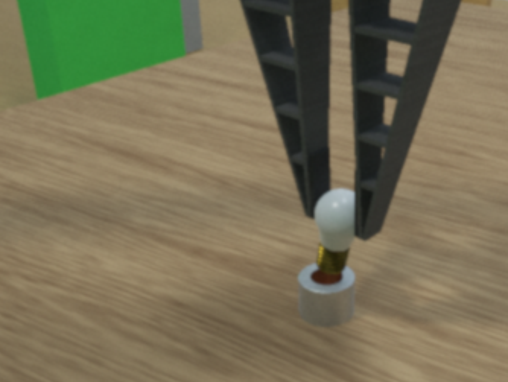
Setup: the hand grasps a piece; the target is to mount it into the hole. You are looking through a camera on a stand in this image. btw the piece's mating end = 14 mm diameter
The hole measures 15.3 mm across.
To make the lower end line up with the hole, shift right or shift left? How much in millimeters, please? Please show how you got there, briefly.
Lower end at [330, 265], hole at [326, 276]
Gap along the axis ≈ 7.9 mm
Pushed straight in, it lands at [330, 279]
Its miss has a component of 3.9 px right
Scale that way ≈ 2.17 px/mm
Offset = 3.9 / 2.17 = 1.8 mm
Final answer: 1.8 mm left
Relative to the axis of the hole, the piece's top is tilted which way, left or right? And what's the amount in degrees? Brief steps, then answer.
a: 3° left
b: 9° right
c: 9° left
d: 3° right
Lower end at [330, 265]
30 mm back along its center line: [341, 212]
If it were straight, that would be at [330, 206]
The difference has a component of 10.6 px right
At about 2.31 px/mm, that's 10.6 / 2.31 = 4.6 mm
Its top leans asin(4.6 / 30) = 9° that way, so its lower end points left
Final answer: b
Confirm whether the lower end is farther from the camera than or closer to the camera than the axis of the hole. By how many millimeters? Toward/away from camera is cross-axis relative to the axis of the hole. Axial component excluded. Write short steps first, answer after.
Lower end at [330, 265], hole at [326, 276]
Gap along the axis ≈ 7.9 mm
Pushed straight in, it lands at [330, 279]
Its miss has a component of 3.3 px closer to the camera
Scale that way ≈ 1.18 px/mm
Offset = 3.3 / 1.18 = 2.8 mm
Final answer: 2.8 mm closer
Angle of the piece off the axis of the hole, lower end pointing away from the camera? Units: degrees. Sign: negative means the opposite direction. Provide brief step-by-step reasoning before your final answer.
If it were straight, the piece would be seen about 58° from end-on
It's seen about 50° from end-on
Its top leans 58 - 50 = 8° closer to the camera, so its lower end points farther from the camera
Final answer: 8
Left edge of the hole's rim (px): [310, 276]
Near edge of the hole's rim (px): [326, 285]
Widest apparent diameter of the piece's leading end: 29 px
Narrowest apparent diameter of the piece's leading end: 19 px
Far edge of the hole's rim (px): [326, 267]
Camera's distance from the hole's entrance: 32.6 cm
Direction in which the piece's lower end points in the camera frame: [-0.23, 0.79, 0.57]
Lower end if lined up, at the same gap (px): [326, 261]
